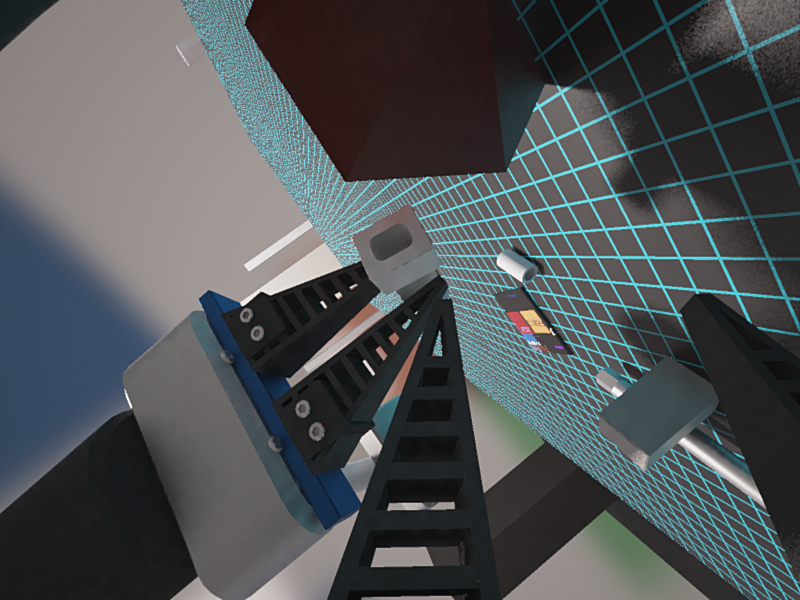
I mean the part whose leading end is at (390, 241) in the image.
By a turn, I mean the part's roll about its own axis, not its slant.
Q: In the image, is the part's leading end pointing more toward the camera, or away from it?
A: Toward
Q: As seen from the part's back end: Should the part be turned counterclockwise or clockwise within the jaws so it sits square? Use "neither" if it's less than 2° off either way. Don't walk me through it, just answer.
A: Clockwise
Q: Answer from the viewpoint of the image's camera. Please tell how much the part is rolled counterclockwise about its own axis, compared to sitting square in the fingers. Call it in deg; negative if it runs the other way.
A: -13
